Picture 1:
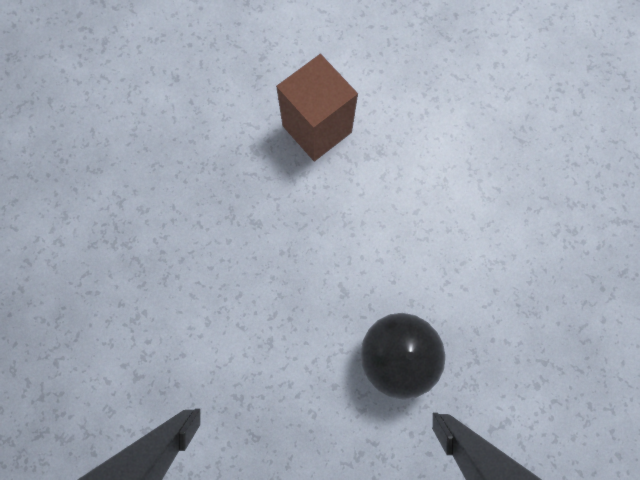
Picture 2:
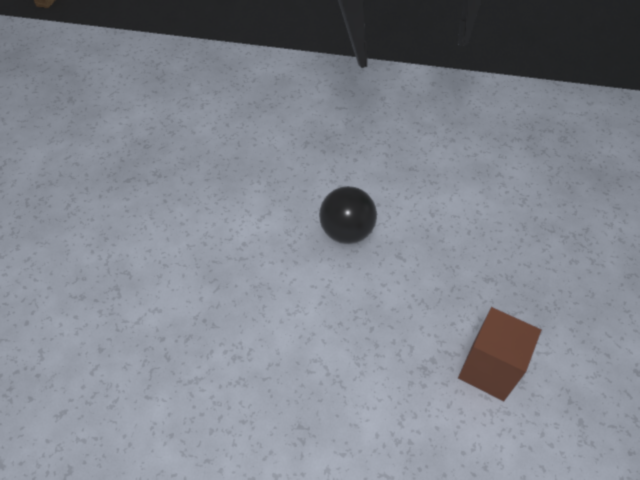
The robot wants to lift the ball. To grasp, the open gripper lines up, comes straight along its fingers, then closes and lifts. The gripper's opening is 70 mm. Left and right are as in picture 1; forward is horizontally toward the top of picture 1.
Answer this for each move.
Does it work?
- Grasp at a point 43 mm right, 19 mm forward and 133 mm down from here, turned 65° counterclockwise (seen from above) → Yes
